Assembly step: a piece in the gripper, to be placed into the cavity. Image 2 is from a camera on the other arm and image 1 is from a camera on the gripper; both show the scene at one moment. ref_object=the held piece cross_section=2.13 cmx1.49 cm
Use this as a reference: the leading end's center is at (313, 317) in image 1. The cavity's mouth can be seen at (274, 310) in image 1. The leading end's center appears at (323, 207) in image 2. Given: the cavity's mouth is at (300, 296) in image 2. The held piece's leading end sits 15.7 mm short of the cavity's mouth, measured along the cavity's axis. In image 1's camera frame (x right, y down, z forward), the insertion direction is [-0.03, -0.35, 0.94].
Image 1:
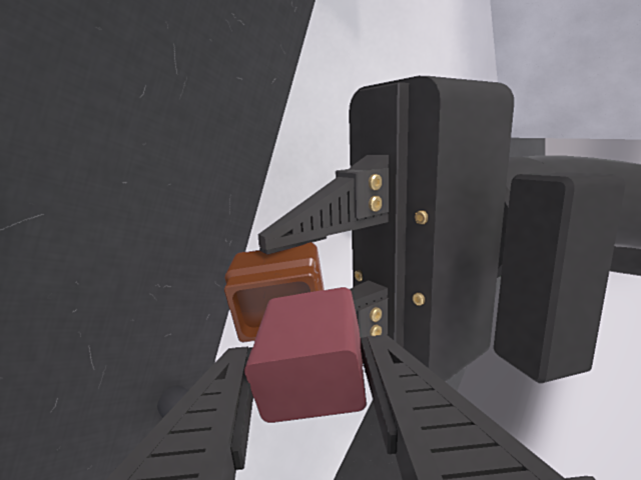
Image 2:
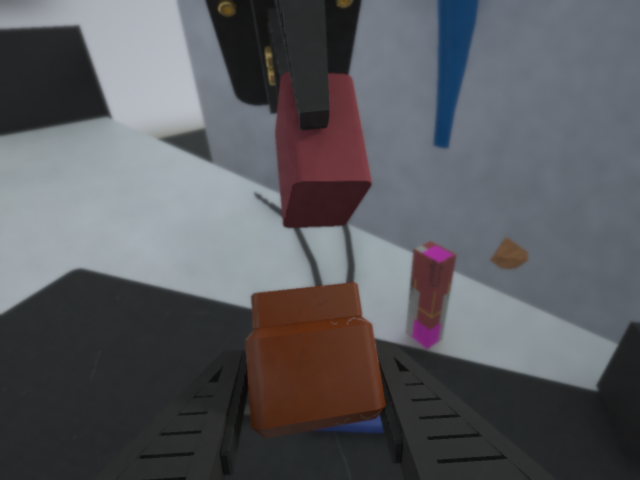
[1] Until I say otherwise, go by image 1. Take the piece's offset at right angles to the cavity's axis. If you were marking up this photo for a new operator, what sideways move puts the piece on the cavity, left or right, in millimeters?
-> Left, 10.9 mm
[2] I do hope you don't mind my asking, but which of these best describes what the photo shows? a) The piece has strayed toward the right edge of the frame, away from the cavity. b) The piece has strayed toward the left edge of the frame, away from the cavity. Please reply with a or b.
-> a
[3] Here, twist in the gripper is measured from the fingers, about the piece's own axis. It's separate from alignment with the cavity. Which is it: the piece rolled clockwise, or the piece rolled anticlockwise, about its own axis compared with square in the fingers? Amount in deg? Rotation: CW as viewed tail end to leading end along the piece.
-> anticlockwise, 9°
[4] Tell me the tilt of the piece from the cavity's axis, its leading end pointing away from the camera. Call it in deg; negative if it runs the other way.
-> 0
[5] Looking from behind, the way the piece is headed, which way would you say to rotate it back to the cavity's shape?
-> Clockwise.
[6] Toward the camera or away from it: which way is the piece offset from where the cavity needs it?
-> Toward
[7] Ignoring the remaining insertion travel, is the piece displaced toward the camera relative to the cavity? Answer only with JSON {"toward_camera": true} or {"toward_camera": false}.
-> {"toward_camera": true}
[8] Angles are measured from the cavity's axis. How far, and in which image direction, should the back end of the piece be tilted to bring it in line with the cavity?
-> 4° to the right
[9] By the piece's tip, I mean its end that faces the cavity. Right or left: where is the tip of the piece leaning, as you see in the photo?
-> right
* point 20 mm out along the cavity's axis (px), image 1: (267, 353)
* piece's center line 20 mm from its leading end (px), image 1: (308, 372)
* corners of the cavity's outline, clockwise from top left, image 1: (230, 291), (308, 279), (317, 327), (243, 338)
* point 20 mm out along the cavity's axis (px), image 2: (290, 211)
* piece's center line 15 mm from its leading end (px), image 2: (315, 144)
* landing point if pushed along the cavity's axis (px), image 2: (333, 284)
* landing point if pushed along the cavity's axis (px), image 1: (313, 288)
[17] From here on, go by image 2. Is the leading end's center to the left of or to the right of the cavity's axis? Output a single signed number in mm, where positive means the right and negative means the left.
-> 7.2
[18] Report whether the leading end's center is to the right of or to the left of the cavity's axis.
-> right
